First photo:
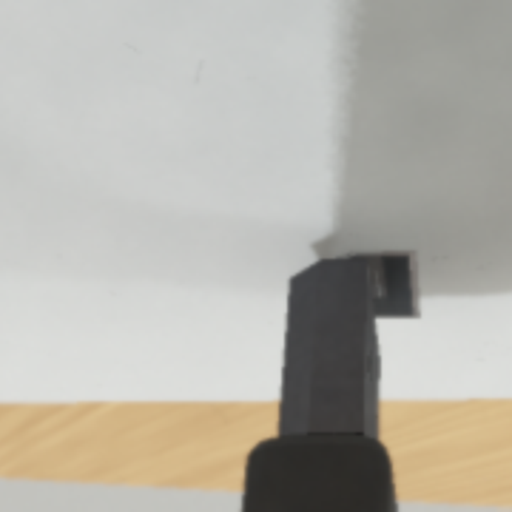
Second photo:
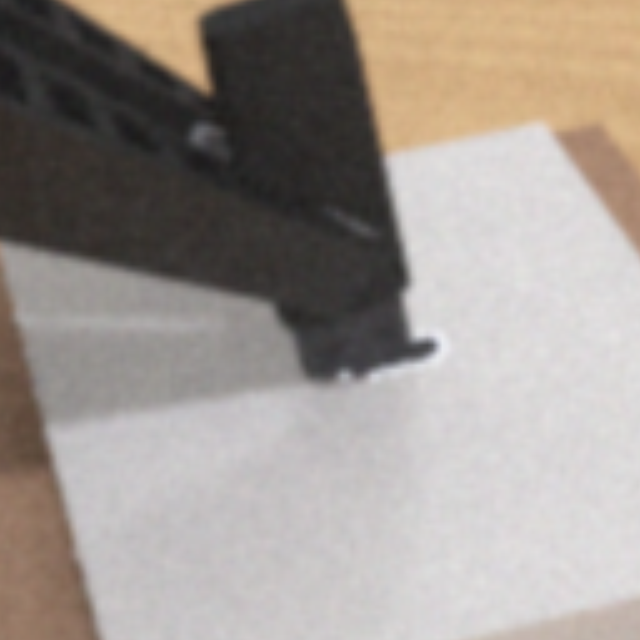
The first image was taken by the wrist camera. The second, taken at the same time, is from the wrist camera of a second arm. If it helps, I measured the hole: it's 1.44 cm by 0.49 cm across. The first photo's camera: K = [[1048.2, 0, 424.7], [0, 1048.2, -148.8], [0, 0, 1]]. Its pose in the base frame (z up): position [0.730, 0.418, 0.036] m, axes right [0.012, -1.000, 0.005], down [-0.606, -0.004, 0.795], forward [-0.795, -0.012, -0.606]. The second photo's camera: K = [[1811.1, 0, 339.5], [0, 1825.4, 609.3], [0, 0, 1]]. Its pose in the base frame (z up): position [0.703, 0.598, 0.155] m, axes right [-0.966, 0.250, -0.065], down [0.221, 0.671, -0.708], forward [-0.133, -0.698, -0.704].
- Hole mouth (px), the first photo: (373, 287)
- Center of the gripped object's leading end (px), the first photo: (336, 309)
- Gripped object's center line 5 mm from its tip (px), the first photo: (332, 400)
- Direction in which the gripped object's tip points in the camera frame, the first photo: [-0.01, -0.70, 0.71]
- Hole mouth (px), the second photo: (387, 357)
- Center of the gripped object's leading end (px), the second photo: (359, 358)
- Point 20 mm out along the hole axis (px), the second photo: (379, 219)
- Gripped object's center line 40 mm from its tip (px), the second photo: (285, 68)
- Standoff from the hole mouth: 2.3 mm
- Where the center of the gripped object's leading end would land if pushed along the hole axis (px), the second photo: (360, 373)
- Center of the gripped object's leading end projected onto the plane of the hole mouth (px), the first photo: (338, 269)
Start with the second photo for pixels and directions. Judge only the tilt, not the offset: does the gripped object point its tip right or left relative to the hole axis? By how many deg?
Right, 8°
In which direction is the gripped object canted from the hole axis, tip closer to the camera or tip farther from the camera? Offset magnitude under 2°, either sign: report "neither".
neither
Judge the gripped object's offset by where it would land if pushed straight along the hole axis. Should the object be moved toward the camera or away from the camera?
away from the camera
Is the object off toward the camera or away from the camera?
toward the camera
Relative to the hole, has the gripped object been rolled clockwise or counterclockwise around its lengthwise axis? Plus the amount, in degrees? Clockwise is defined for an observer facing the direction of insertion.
Counterclockwise, 1°
